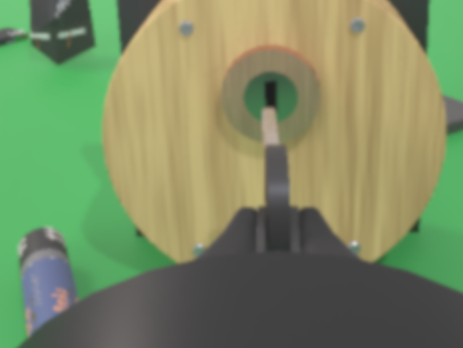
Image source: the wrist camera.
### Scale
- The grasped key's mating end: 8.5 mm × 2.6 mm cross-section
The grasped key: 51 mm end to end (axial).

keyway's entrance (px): [270, 97]
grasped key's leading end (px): [268, 121]
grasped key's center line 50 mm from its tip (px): [279, 233]
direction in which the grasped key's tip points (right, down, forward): [-0.05, -0.30, 0.95]
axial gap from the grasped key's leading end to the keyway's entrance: 28 mm
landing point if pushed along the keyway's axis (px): [269, 83]
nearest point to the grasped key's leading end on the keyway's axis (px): [269, 137]
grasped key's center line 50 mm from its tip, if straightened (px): [263, 233]
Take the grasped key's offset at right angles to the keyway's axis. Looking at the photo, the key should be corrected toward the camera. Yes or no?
No
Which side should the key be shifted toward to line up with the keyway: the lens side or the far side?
the far side
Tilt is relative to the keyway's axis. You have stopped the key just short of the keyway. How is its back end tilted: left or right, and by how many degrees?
Right, 3°
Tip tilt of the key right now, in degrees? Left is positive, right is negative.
+3°
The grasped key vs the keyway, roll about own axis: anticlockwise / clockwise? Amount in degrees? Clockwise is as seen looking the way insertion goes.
clockwise, 1 degree
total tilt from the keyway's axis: 3 degrees
